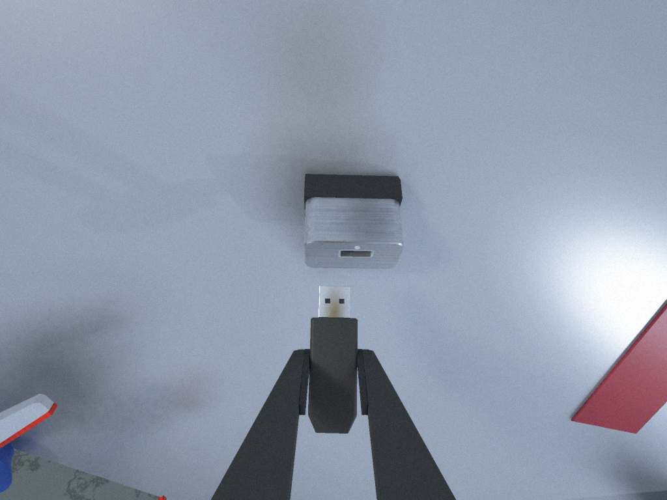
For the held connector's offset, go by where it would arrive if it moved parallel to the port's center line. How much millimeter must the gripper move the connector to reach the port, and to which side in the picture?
8 mm to the right
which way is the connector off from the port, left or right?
left
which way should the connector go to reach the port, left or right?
right
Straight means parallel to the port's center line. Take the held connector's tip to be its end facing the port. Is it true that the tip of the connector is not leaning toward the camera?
No
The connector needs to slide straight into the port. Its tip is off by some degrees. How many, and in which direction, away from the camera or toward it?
20 degrees, toward the camera.
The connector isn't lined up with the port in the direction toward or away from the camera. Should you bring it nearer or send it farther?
Nearer
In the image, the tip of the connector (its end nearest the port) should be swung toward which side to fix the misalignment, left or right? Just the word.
left
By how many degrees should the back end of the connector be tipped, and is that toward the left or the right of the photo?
2°, toward the right.
